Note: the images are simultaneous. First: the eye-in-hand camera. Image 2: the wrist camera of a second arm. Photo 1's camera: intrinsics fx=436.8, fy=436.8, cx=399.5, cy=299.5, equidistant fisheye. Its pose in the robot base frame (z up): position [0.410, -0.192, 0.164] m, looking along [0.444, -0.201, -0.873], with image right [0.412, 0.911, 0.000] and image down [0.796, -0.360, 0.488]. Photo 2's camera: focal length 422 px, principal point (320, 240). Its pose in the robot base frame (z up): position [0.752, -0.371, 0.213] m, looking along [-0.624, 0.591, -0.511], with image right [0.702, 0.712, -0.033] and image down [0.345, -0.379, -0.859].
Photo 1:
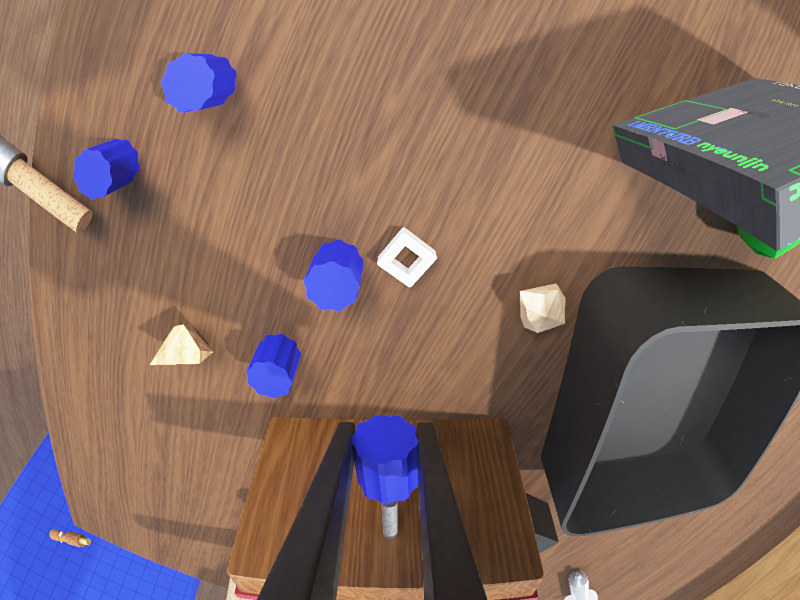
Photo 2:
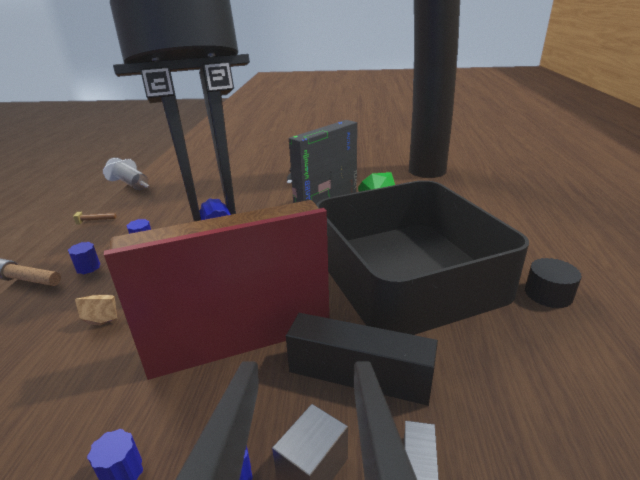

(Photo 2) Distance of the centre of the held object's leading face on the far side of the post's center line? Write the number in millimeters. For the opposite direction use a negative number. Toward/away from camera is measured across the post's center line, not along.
-1

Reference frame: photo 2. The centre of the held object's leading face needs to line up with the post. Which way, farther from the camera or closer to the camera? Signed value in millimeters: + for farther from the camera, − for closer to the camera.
1

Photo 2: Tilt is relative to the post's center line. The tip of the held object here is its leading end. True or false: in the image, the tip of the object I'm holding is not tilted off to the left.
True

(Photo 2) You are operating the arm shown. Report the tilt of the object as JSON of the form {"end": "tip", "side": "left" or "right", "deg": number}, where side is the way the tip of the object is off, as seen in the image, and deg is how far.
{"end": "tip", "side": "right", "deg": 2}
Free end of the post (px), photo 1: (389, 501)
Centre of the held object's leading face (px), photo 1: (388, 479)
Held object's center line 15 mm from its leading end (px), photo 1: (385, 450)
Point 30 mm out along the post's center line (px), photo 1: (387, 446)
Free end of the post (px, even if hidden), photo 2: (221, 234)
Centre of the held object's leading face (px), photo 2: (218, 222)
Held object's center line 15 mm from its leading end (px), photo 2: (214, 214)
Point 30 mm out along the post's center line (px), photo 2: (215, 215)
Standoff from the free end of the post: 15 mm
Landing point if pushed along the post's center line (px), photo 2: (221, 232)
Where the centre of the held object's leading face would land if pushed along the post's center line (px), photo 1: (389, 504)
